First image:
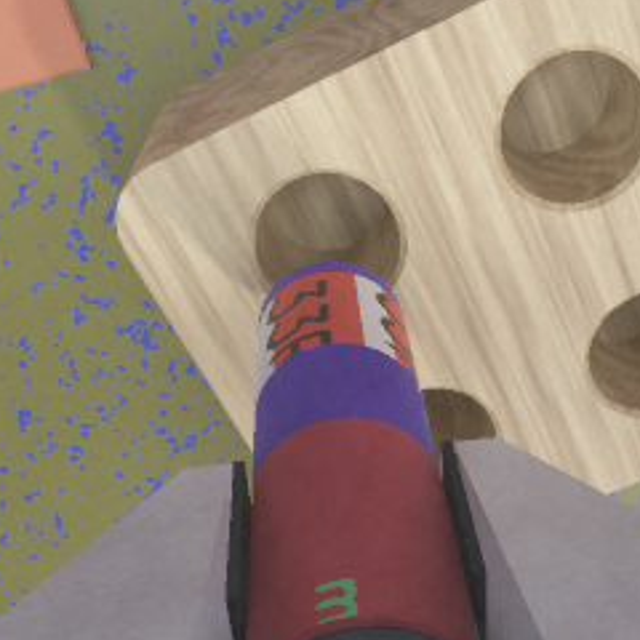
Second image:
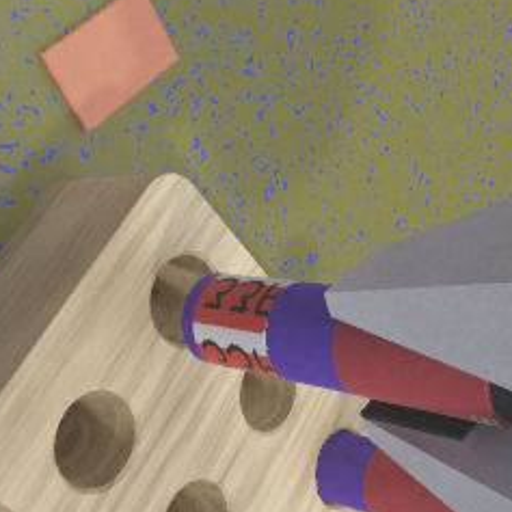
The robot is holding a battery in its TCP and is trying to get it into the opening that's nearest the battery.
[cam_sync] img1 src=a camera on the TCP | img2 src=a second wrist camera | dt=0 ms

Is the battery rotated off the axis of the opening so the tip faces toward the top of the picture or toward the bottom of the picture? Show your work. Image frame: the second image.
Tip at [214, 317]
30 mm back along its center line: [331, 336]
If it were straight, that would be at [330, 331]
The difference has a component of 4.5 px toward the bottom of the picture
At about 5.7 px/mm, that's 4.5 / 5.7 = 0.8 mm
Its back end leans asin(0.8 / 30) = 2° that way, so its tip points toward the top of the picture
Final answer: Up
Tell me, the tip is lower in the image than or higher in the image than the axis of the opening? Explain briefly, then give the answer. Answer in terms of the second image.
Tip at [214, 317], opening at [188, 299]
Gap along the axis ≈ 13.6 mm
Pushed straight in, it lands at [170, 312]
Its miss has a component of 14.4 px toward the bottom of the picture
Scale that way ≈ 4.66 px/mm
Offset = 14.4 / 4.66 = 3.1 mm
Final answer: Lower
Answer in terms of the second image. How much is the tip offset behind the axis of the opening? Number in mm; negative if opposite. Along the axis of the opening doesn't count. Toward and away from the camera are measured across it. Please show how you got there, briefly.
The second image: tip at [214, 317], opening at [188, 299]
The first image: tip at [331, 328], opening at [327, 246]
Let g be the gap along the axis, d the offset away from the second image's camera, and s the offset downward in the second image
s ≈ 3.1 mm
In the second image it looks 5.6 mm out along the axis: 0.66 g + 0.75 d - 0.01 s = 5.6
In the first image it looks 10.0 mm out along the axis: 0.36 g - 0.79 d + 0.5 s = 10.0
Solving: g = 13.6 mm, d = -4.5 mm
Final answer: -4.5
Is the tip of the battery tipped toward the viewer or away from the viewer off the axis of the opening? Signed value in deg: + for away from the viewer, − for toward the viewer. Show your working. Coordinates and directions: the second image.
Tip at [214, 317]
30 mm back along its center line: [331, 336]
If it were straight, that would be at [330, 331]
The difference has a component of 1.6 px away from the viewer
At about 3.61 px/mm, that's 1.6 / 3.61 = 0.4 mm
Its back end leans asin(0.4 / 30) = 1° that way, so its tip points toward the viewer
Final answer: -1
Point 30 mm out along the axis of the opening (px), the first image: [330, 348]
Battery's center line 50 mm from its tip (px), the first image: [356, 582]
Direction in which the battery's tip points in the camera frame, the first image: [-0.09, -0.53, 0.84]
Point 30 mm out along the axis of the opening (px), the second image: [291, 310]
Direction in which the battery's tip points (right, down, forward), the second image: [-0.69, -0.04, 0.73]
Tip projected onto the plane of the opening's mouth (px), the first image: [330, 284]
